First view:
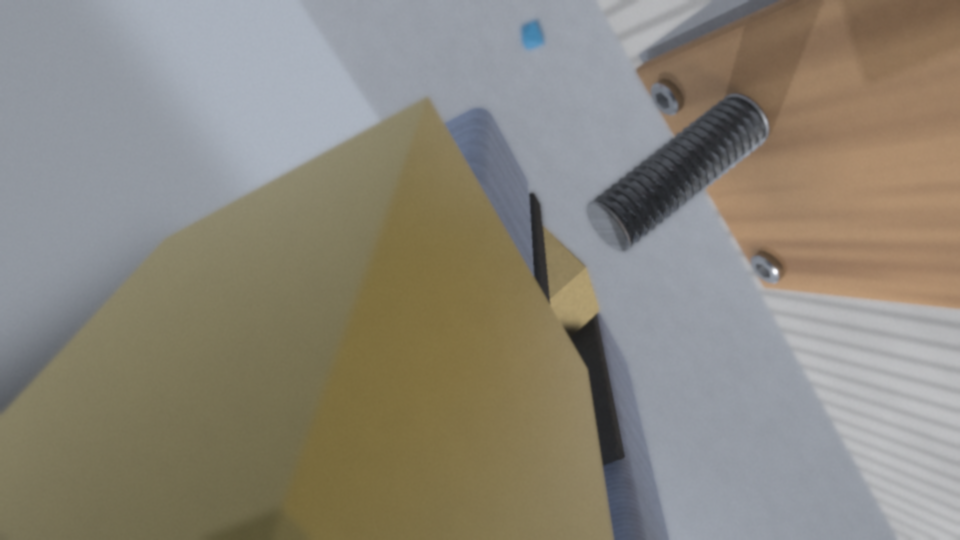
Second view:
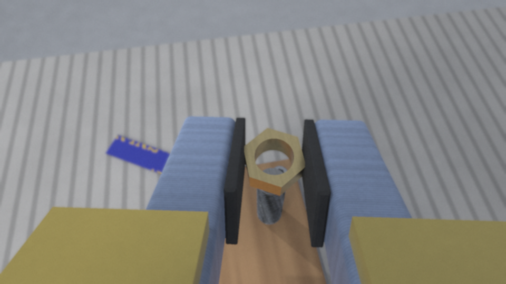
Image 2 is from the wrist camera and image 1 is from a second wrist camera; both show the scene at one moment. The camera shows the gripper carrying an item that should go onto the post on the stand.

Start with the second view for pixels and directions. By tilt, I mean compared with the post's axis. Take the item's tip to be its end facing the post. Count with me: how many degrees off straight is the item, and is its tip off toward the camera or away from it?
5 degrees, away from the camera.
